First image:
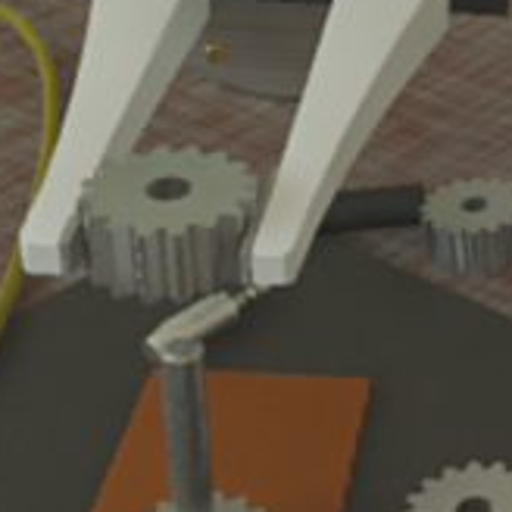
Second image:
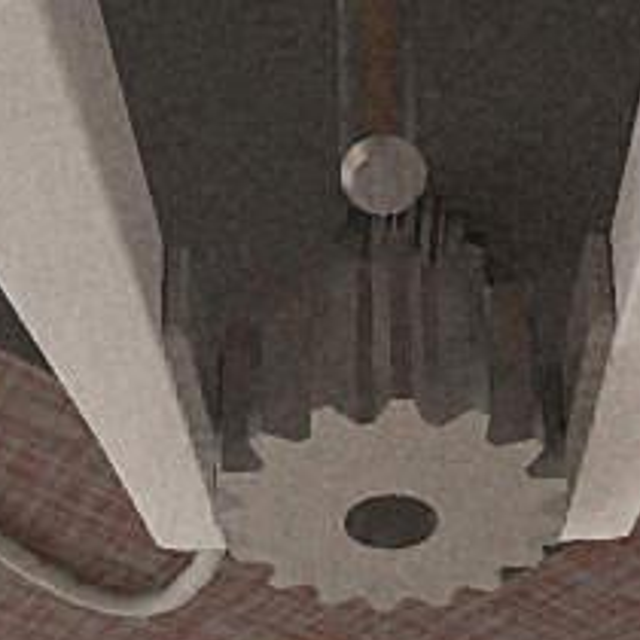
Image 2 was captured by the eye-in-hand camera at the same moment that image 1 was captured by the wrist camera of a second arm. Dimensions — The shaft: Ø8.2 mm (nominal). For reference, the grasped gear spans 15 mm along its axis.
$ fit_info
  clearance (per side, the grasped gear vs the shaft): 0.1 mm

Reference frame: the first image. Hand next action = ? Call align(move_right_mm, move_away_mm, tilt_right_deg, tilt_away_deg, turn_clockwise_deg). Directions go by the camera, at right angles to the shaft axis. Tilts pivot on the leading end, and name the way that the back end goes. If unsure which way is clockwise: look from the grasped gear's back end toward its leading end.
align(-0.1, 0.0, 0, 0, 0)
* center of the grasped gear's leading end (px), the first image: (174, 255)
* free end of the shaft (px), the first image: (181, 346)
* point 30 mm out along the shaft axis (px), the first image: (170, 215)
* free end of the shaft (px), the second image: (383, 185)
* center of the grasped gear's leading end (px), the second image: (388, 378)
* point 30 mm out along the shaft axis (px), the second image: (389, 465)
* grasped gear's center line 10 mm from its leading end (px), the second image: (390, 476)
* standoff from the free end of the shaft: 21.0 mm
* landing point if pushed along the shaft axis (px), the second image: (384, 185)
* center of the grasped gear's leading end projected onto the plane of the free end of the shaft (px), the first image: (181, 346)
